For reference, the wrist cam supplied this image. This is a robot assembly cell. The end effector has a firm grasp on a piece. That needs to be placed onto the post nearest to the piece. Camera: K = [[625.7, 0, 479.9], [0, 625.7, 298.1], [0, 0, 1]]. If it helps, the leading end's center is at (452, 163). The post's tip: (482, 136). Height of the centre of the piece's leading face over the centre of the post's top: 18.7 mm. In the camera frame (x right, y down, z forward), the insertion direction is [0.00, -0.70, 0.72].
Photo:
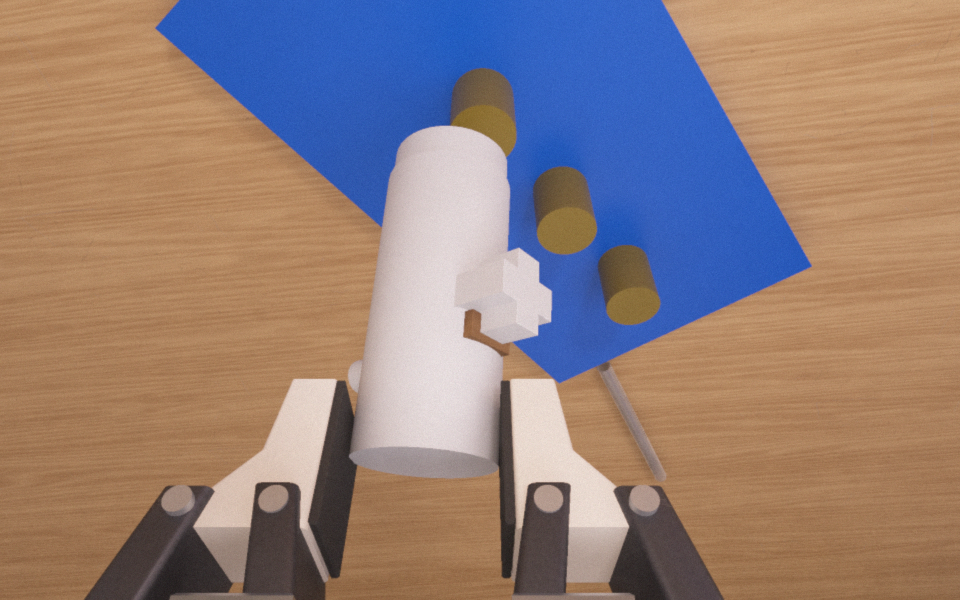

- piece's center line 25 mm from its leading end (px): (444, 249)
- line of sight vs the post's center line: 29.7 degrees
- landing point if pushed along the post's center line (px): (454, 125)
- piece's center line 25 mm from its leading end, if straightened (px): (448, 224)

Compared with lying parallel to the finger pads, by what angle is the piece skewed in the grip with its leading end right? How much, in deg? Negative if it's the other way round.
3.1

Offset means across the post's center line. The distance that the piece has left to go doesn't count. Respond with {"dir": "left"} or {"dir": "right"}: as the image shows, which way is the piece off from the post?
{"dir": "left"}

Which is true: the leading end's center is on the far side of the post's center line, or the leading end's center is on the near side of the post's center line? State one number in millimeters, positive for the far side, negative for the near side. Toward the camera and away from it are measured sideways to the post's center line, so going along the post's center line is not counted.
-3.0

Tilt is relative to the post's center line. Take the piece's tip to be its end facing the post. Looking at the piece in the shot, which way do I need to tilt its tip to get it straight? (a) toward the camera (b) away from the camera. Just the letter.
b
